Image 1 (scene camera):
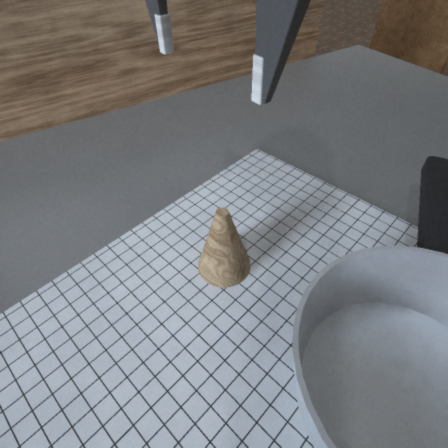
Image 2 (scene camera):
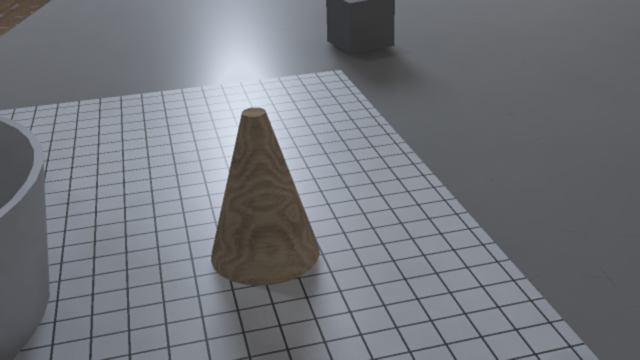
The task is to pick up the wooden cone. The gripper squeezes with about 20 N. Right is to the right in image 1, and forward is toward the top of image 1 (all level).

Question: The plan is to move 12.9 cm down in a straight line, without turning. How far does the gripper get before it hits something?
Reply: All the way
